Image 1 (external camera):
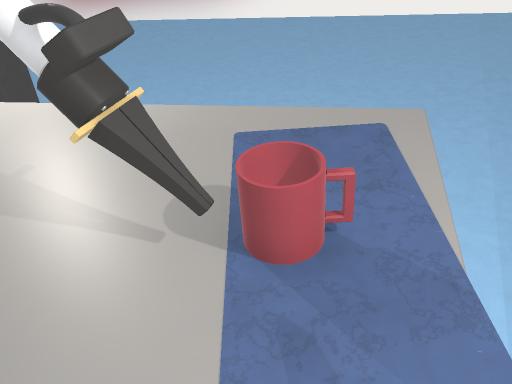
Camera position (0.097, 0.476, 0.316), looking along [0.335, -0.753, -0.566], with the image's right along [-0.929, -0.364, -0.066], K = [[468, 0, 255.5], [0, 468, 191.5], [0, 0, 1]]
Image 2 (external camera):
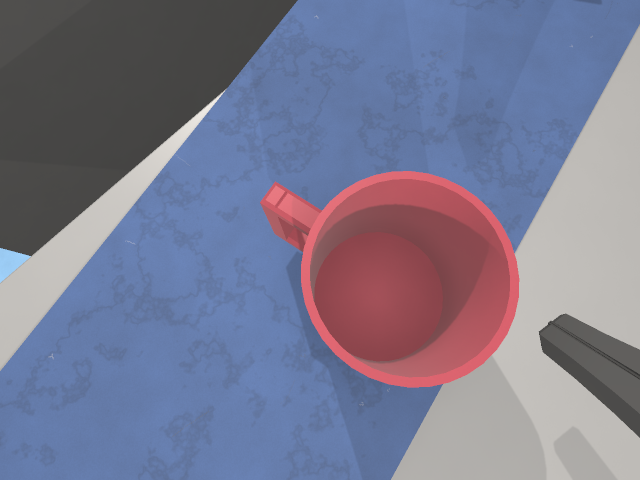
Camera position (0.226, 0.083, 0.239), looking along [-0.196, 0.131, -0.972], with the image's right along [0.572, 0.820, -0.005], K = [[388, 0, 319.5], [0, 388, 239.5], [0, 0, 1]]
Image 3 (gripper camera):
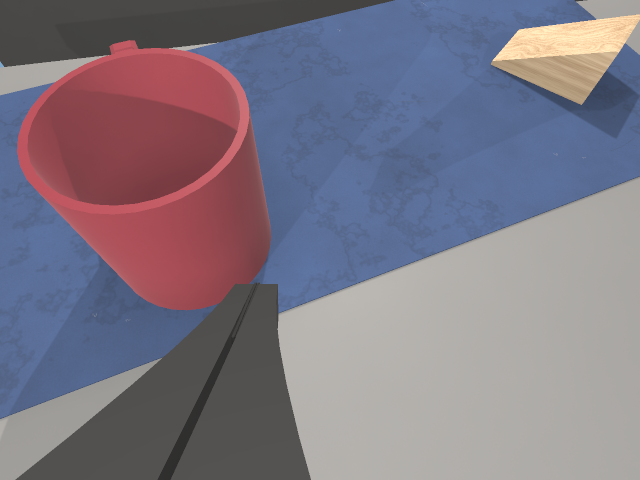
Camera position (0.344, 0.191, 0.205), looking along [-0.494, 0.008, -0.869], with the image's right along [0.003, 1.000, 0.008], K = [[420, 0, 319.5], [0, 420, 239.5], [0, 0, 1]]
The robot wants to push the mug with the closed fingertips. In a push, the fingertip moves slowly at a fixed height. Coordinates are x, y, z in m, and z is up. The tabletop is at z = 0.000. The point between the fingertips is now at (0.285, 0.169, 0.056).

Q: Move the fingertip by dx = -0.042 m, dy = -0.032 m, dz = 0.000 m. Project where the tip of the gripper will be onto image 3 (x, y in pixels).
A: (189, 206)

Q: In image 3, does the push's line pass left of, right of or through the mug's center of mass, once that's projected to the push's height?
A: Through it

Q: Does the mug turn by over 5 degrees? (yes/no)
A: no
